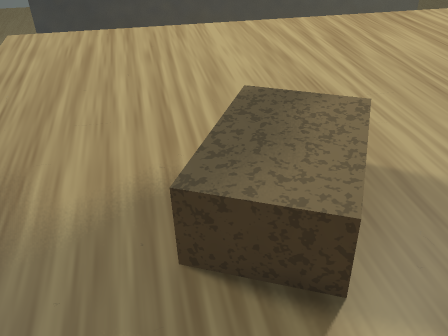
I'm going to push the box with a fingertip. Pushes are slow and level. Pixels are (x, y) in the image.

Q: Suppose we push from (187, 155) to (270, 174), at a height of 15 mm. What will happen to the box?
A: It slides along with almost no turn.

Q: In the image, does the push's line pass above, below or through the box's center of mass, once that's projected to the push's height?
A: Through it

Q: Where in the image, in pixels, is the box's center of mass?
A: (286, 172)

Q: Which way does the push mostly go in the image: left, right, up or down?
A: right
